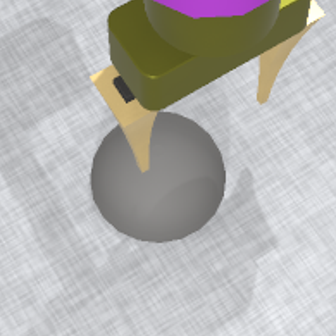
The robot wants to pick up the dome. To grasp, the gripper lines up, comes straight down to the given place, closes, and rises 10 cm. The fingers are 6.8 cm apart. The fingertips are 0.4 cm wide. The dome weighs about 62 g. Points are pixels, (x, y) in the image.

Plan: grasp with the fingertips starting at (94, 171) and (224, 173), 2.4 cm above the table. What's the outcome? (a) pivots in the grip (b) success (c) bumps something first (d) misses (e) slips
e
